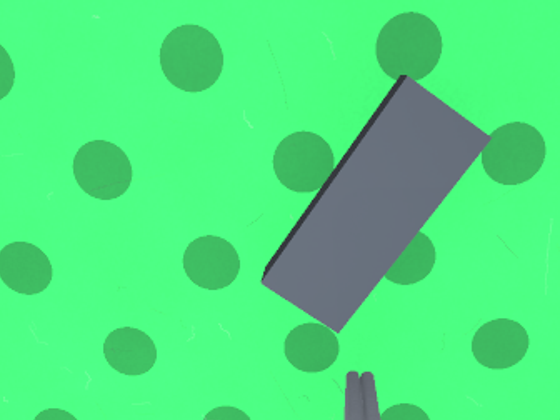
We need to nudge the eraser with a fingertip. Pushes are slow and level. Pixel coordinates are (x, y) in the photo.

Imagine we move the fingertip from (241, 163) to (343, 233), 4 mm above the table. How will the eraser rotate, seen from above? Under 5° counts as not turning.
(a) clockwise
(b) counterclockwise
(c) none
b
